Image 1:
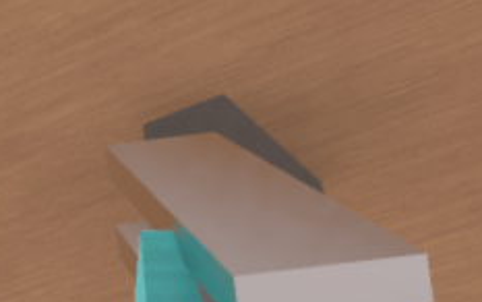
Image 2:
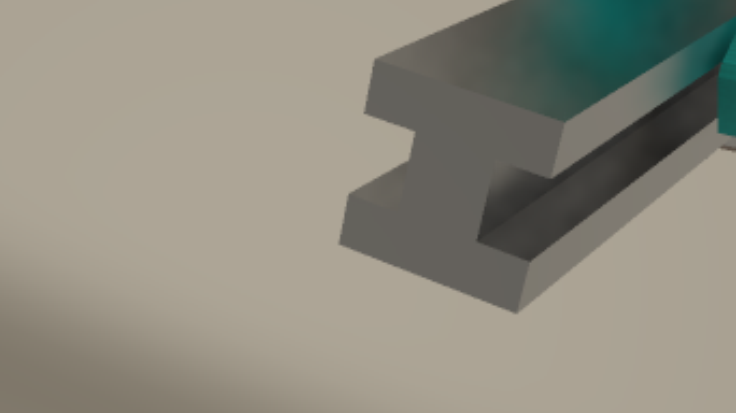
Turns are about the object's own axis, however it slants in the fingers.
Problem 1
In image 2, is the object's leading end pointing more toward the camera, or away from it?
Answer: toward

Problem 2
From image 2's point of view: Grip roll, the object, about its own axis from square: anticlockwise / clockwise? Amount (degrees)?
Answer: 6 degrees clockwise
